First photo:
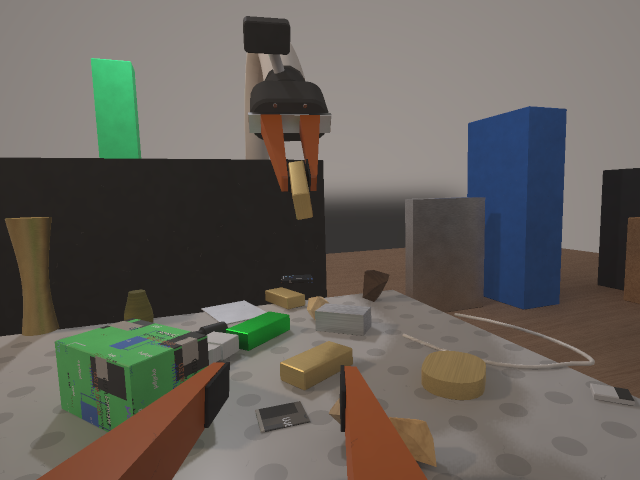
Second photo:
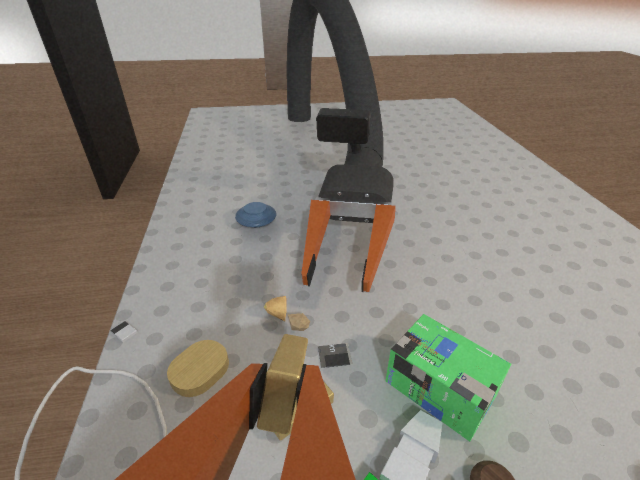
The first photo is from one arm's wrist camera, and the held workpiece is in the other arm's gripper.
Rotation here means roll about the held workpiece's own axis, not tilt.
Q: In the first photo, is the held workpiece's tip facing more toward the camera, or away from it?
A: toward
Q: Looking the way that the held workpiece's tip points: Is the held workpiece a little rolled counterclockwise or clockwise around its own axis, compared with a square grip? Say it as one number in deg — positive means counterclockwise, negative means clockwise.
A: -9.6
